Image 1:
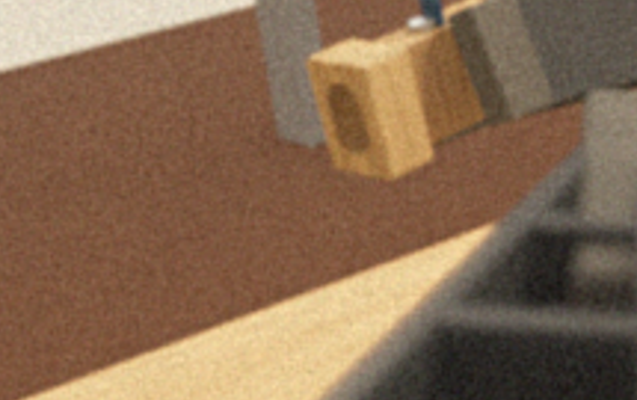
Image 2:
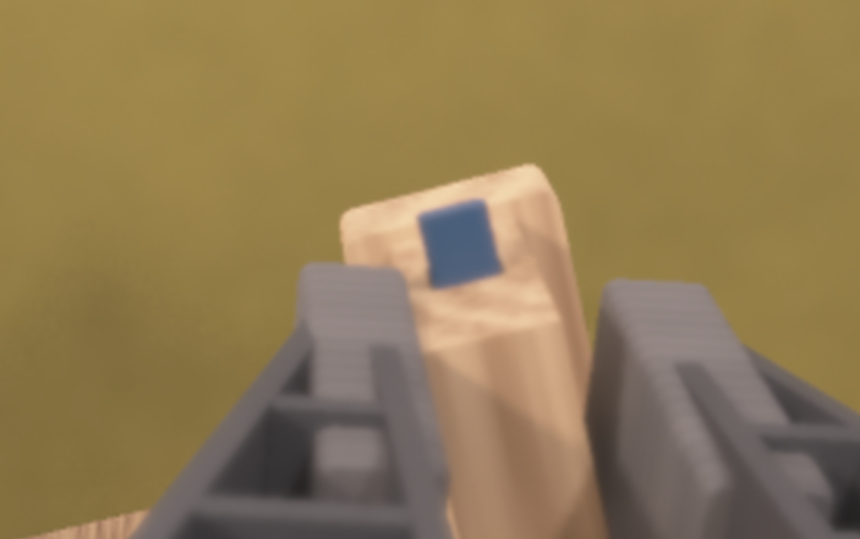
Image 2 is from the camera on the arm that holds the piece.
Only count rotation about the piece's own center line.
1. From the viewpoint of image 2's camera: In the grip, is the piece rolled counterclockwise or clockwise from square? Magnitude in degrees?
Counterclockwise, 18 degrees

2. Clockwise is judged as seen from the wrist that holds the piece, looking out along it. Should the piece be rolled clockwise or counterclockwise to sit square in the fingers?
Clockwise

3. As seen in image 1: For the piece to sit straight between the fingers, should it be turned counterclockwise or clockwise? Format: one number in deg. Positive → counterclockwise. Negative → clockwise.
+18

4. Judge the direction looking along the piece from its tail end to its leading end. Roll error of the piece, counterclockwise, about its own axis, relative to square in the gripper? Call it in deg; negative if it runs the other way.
+18
